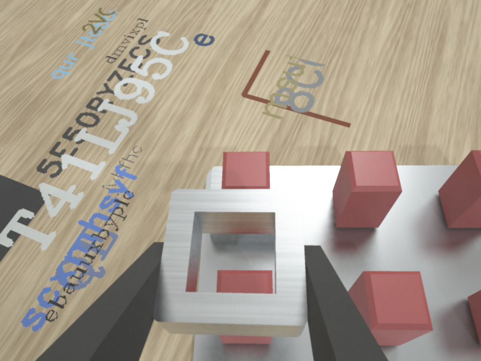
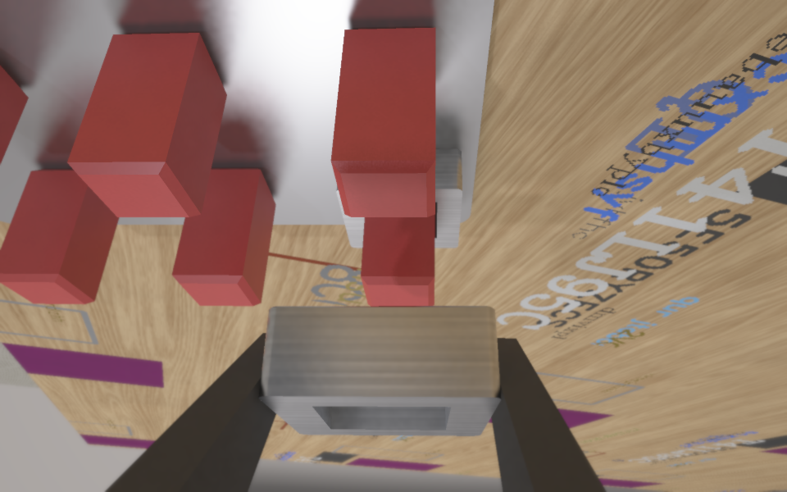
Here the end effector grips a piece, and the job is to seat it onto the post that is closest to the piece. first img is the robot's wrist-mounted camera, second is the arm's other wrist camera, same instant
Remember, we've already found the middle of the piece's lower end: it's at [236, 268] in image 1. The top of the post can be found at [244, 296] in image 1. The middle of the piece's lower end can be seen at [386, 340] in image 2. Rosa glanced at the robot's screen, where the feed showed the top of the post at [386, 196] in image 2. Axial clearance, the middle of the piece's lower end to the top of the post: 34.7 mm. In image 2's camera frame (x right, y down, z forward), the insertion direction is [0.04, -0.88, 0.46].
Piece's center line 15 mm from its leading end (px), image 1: [232, 250]
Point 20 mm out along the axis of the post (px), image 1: [242, 282]
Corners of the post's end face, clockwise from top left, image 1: [221, 273], [267, 273], [268, 321], [219, 321]
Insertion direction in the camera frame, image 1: [0.04, 0.50, 0.86]
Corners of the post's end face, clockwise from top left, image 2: [340, 173], [426, 173], [427, 217], [350, 217]
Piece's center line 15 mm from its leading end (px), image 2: [385, 415]
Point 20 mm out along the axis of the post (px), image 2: [382, 274]
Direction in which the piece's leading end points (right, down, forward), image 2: [0.01, -0.90, 0.44]
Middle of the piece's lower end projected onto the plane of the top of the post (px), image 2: [392, 196]
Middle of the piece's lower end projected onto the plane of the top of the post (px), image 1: [240, 296]
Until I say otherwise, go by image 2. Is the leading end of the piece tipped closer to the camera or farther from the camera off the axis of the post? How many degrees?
Closer, 1 degree
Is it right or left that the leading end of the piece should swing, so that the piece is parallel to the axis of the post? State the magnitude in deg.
Right, 1 degree
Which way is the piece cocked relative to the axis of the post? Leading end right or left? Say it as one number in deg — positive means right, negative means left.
-1
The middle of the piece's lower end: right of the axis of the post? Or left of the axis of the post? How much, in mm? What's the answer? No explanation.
Right, 1.5 mm
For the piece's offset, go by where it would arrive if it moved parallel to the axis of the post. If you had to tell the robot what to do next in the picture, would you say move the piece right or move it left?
I'd say move it left.
